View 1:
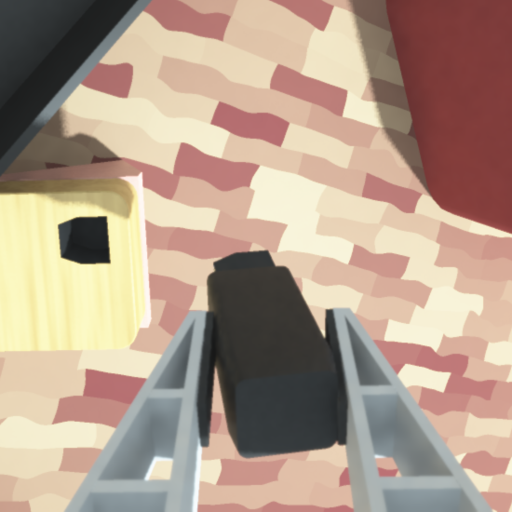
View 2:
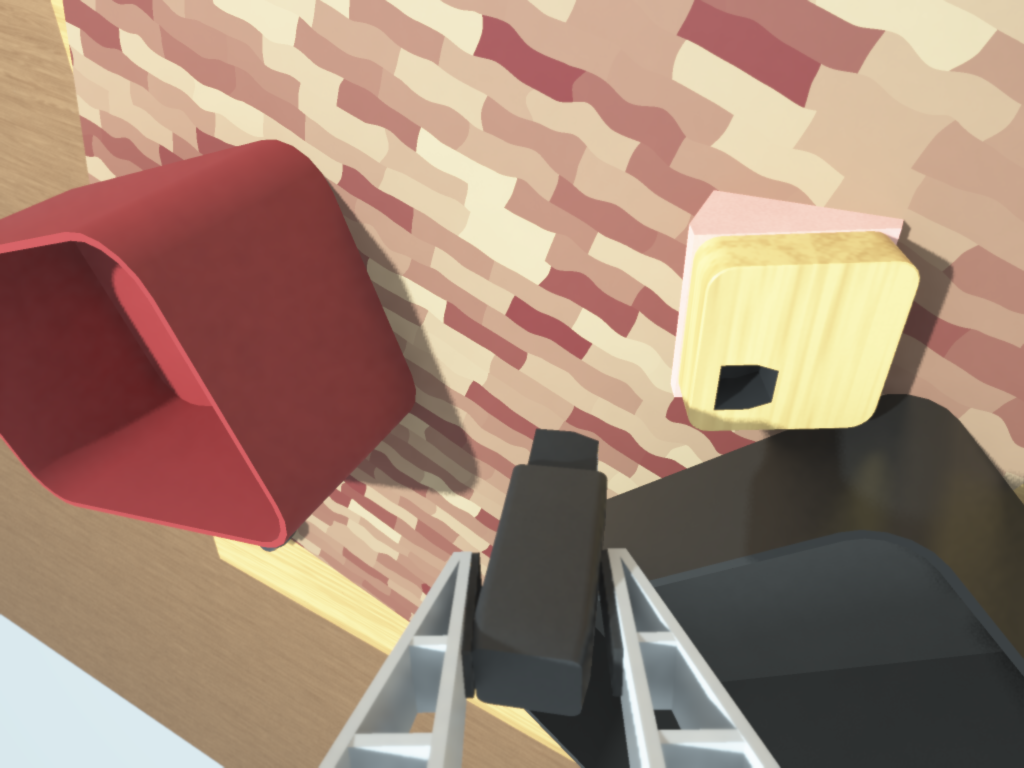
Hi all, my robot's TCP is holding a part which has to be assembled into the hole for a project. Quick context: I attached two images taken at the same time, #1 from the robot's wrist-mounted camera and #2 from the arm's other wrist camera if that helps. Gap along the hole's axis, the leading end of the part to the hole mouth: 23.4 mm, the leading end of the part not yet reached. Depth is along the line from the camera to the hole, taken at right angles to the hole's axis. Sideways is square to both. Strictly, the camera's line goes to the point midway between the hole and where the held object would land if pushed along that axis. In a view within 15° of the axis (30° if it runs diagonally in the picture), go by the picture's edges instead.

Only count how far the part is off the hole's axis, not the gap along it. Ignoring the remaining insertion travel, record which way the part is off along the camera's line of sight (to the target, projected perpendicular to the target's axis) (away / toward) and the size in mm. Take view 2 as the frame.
Toward, 13.0 mm
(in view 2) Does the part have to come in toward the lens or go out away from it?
out
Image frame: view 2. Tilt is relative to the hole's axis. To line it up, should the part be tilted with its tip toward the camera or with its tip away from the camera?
Tilt it 5° with its tip toward the camera.
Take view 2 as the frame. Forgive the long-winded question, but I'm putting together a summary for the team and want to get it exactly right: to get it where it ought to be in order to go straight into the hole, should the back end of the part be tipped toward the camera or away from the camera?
Away
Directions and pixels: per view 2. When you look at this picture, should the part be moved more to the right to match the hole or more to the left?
right
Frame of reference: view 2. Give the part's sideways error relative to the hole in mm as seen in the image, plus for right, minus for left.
-41.1 mm
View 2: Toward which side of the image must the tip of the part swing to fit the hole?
Left
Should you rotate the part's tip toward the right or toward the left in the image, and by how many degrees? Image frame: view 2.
Toward the left, 8°
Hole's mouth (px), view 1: (84, 240)
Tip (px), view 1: (241, 277)
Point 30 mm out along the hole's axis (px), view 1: (49, 283)
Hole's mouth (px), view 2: (746, 387)
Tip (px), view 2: (567, 454)
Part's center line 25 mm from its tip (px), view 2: (551, 543)
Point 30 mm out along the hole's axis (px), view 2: (782, 479)
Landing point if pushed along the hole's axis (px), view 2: (562, 385)
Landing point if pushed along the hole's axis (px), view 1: (243, 244)
